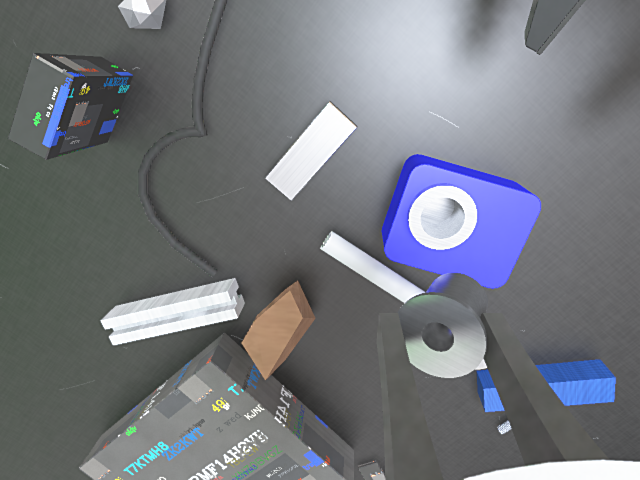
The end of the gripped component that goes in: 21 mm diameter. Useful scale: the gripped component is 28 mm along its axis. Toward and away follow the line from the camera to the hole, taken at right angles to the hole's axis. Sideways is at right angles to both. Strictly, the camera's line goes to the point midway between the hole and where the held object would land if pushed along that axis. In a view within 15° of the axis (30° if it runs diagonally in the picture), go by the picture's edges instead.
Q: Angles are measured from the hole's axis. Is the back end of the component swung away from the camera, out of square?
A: No
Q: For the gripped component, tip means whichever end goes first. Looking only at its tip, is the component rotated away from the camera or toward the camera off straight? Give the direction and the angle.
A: Away from the camera, 13°
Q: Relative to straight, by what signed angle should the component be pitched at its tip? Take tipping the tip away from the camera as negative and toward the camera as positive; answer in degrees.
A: +13°
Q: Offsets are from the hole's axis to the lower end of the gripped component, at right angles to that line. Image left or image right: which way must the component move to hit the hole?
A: Image right
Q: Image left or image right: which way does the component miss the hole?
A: Image left
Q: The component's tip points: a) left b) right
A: b
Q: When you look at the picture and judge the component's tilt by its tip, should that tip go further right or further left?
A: The tip should go further left.
